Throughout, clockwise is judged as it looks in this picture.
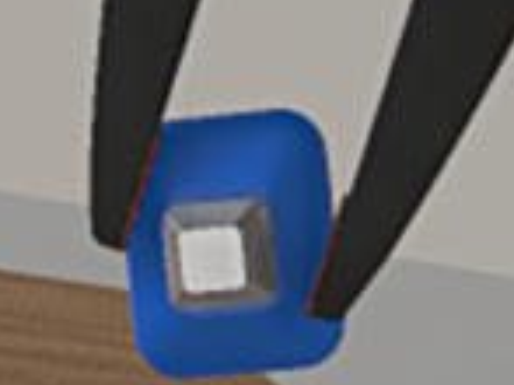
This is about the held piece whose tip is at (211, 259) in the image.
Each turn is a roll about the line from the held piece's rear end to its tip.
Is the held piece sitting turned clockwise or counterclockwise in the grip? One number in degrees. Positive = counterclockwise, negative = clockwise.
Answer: +24
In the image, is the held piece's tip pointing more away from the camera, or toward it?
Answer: Toward
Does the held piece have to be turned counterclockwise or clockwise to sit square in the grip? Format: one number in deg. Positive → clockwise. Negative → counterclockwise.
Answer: +24
